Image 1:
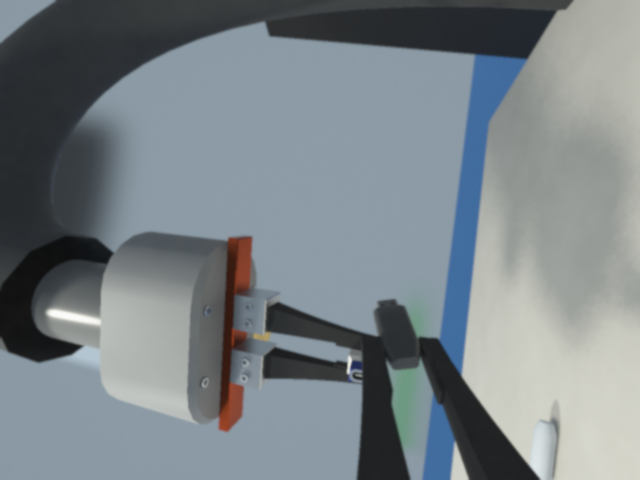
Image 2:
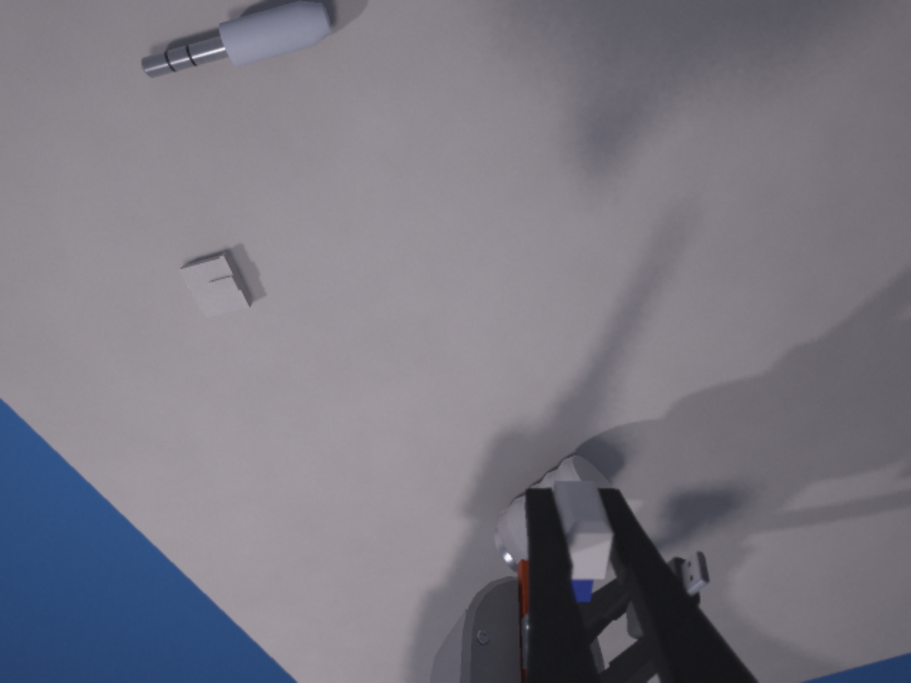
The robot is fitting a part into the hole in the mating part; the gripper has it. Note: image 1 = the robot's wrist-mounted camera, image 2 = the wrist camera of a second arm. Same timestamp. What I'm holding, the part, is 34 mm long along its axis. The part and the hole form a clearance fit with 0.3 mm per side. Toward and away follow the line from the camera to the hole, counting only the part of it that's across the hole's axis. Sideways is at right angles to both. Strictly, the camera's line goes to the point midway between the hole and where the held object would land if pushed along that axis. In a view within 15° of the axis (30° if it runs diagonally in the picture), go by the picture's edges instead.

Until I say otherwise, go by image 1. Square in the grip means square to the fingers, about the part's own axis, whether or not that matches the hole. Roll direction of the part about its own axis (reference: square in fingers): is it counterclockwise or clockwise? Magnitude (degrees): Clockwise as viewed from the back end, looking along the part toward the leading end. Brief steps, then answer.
Across its leading end, its midline runs from [375, 303] to [397, 300]
Square in the fingers, that would run from [375, 302] to [397, 302]
So it's rolled about 9° counterclockwise
=> 9° counterclockwise
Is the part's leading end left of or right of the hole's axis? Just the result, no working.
right
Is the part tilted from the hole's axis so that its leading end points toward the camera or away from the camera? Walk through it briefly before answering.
Leading end at [386, 302]
30 mm back along its center line: [402, 355]
If it were straight, that would be at [384, 327]
The difference has a component of 26.0 px away from the camera
At about 3.16 px/mm, that's 26.0 / 3.16 = 8.2 mm
Its back end leans asin(8.2 / 30) = 16° that way, so its leading end points toward the camera
=> toward
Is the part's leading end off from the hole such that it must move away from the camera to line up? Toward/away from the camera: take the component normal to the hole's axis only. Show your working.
Image 1: leading end at [386, 302], hole at [363, 377]
Image 2: leading end at [703, 566], hole at [571, 579]
Let g be the gap along the axis, d the offset away from image 1's camera, and s the offset to the right in image 1
s ≈ 5.1 mm
In image 1 it looks -28.4 mm out along the axis: 0.44 g + 0.9 d - 0.03 s = -28.4
In image 2 it looks -10.4 mm out along the axis: 0.63 g + 0.27 d - 0.73 s = -10.4
Solving: g = 3.6 mm, d = -33.1 mm
=> yes
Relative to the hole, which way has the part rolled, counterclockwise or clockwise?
counterclockwise
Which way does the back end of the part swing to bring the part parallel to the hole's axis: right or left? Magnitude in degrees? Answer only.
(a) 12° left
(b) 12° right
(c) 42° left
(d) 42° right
a
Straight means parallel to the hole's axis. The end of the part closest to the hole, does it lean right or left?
It leans left.
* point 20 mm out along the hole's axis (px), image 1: [358, 403]
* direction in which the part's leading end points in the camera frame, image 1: [0.02, -0.37, 0.93]
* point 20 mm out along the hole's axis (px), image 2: [563, 635]
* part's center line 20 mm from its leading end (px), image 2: [659, 602]
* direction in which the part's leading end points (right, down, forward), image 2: [0.26, -0.74, -0.61]
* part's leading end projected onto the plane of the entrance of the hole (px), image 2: [706, 556]
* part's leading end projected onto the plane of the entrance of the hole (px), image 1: [386, 300]
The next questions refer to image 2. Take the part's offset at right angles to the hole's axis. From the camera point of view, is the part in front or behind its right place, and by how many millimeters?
Behind, 20.7 mm
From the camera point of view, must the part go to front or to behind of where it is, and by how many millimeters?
To front, 20.7 mm
